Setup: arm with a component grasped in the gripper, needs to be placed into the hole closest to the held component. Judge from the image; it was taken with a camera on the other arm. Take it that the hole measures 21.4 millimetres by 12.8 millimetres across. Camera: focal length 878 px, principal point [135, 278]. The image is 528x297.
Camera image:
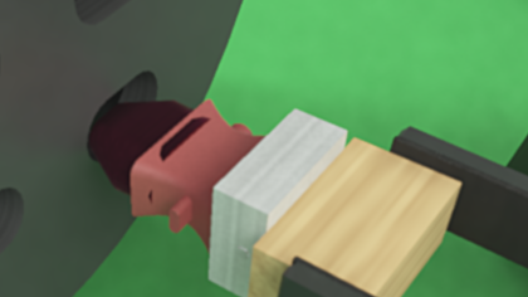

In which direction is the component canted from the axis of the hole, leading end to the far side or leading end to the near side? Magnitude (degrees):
far side, 1°
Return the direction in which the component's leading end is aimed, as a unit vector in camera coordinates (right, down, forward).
[-0.79, -0.45, 0.42]
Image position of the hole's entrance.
[123, 116]
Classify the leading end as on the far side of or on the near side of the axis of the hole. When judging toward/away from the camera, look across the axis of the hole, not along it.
near side
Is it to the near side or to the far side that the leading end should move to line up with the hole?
far side
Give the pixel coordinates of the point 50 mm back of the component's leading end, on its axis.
[359, 246]
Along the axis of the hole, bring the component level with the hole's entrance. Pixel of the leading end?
[107, 126]
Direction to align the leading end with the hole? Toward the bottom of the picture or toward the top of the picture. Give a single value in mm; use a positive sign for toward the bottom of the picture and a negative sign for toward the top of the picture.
-3
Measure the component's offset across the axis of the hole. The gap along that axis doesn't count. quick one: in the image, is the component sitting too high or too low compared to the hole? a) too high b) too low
b
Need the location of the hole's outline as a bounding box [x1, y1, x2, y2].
[87, 70, 157, 162]
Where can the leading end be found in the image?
[108, 126]
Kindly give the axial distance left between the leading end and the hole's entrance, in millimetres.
0 mm
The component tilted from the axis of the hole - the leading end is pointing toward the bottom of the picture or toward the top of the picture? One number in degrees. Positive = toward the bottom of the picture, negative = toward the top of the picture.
-1
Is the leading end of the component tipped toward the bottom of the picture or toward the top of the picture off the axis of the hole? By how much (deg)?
up, 1°
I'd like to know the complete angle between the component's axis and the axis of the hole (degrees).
1°
